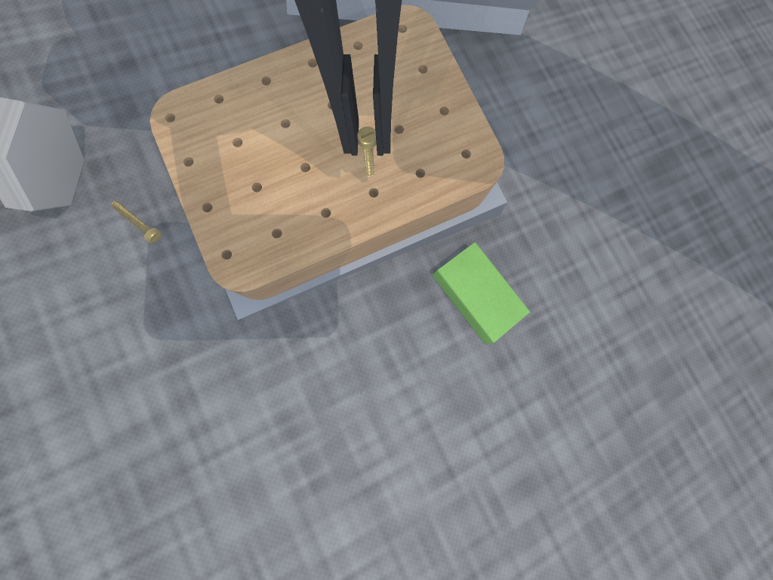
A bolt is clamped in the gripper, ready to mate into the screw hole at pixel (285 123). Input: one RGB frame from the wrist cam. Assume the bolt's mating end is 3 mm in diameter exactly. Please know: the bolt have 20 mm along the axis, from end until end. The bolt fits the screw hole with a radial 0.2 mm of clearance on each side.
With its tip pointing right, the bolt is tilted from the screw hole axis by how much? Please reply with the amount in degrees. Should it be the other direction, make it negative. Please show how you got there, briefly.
Tip at (369, 172)
20 mm back along its center line: (367, 135)
If it were straight, that would be at (369, 140)
The difference has a component of 0.6 px left
At about 3.53 px/mm, that's 0.6 / 3.53 = 0.2 mm
Its tail end leans asin(0.2 / 20) = 1° that way, so its tip points right
So: 1

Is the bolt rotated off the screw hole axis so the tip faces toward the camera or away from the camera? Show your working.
Tip at (369, 172)
20 mm back along its center line: (367, 135)
If it were straight, that would be at (369, 140)
The difference has a component of 6.0 px away from the camera
At about 3.33 px/mm, that's 6.0 / 3.33 = 1.8 mm
Its tail end leans asin(1.8 / 20) = 5° that way, so its tip points toward the camera
So: Toward

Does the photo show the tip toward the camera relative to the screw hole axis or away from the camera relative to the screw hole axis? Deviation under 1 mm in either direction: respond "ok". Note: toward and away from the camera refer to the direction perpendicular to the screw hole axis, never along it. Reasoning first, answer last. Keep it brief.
Tip at (369, 172), screw hole at (285, 123)
Gap along the axis ≈ 8.0 mm
Pushed straight in, it lands at (370, 183)
Its miss has a component of 75.4 px toward the camera
Scale that way ≈ 2.65 px/mm
Offset = 75.4 / 2.65 = 28.5 mm
So: Toward

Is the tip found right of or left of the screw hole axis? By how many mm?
24.4 mm right
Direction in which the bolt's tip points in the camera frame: [0.00, 0.23, 0.97]
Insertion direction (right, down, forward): [-0.03, 0.14, 0.99]
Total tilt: 5°
